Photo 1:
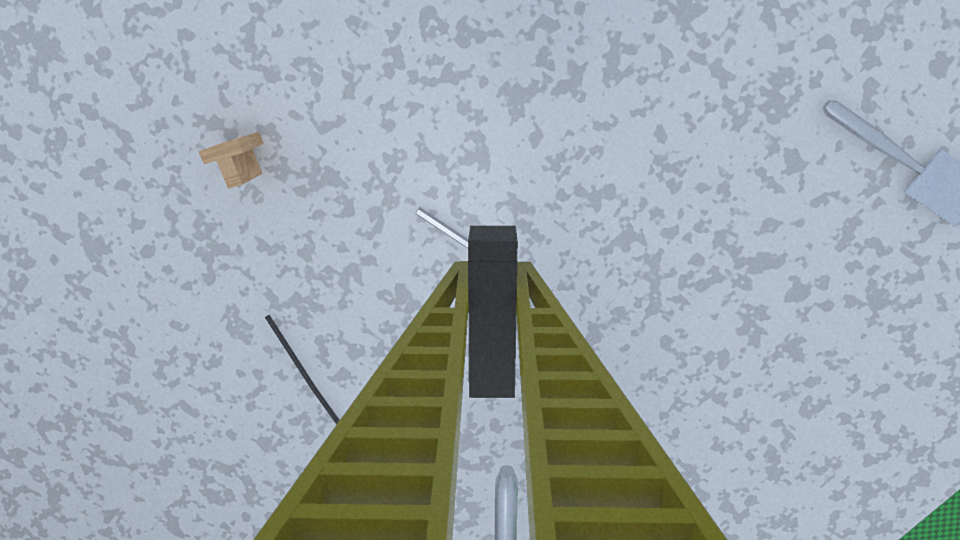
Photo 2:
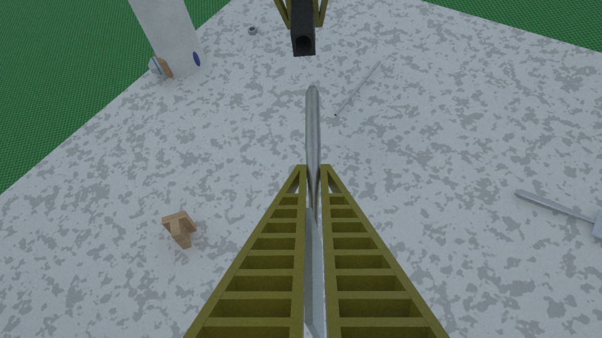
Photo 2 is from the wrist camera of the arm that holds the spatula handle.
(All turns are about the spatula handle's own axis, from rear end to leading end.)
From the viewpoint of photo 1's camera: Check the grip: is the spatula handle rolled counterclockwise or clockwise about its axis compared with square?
Clockwise
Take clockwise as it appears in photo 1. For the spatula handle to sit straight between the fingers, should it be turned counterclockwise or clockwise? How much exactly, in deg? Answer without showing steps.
7 degrees counterclockwise
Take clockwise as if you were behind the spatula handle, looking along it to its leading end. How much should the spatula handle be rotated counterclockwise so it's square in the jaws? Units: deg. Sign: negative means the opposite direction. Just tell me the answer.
-7
